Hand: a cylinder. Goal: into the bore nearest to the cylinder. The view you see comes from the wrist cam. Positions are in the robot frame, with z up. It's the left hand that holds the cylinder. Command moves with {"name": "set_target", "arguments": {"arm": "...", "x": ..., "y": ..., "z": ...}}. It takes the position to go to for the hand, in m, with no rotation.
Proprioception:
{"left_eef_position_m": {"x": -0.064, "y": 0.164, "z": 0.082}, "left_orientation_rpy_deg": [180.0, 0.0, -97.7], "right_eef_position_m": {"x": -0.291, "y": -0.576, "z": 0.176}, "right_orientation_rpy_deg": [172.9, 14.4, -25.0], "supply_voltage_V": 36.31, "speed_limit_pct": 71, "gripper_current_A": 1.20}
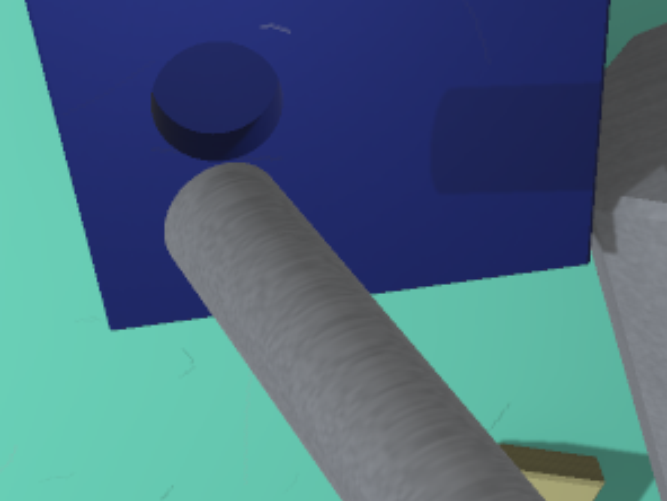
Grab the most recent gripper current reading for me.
1.20 A
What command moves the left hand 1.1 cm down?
{"name": "set_target", "arguments": {"arm": "left", "x": -0.064, "y": 0.164, "z": 0.071}}
